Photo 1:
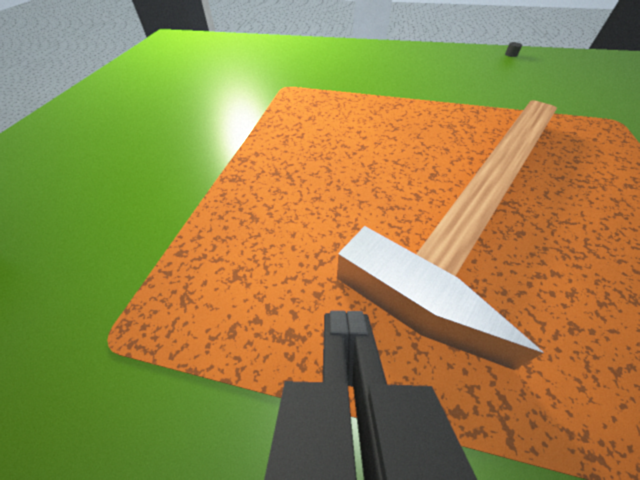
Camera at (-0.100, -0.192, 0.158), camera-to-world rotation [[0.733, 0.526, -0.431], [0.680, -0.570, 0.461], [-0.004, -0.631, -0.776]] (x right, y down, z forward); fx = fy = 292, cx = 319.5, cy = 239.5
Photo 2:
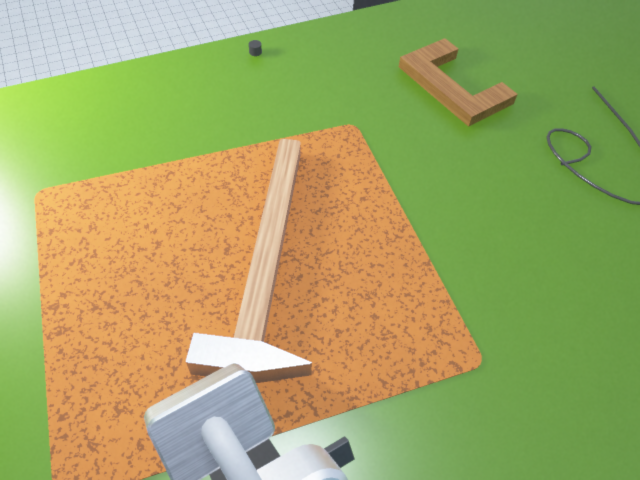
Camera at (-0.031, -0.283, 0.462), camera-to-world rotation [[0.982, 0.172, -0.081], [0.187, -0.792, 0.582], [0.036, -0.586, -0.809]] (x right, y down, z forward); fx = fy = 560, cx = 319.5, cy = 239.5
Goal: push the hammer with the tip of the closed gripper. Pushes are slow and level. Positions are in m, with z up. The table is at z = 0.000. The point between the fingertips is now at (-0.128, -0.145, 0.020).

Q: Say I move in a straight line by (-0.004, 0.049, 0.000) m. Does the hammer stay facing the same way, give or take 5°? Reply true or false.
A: false

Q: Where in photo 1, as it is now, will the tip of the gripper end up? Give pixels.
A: (395, 267)

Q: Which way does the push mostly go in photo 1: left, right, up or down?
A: up

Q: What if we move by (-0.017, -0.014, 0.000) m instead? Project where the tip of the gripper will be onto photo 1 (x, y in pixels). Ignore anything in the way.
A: (300, 332)

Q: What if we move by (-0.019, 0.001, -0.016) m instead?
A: (317, 321)
